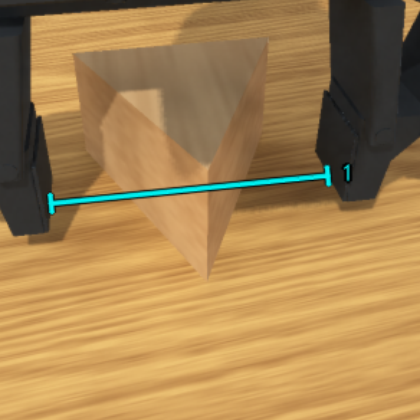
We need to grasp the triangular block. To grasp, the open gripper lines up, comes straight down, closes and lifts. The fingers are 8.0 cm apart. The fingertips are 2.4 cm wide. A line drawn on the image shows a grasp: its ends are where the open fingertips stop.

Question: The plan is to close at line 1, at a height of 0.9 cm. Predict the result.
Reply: It's held firmly, and lifts cleanly.
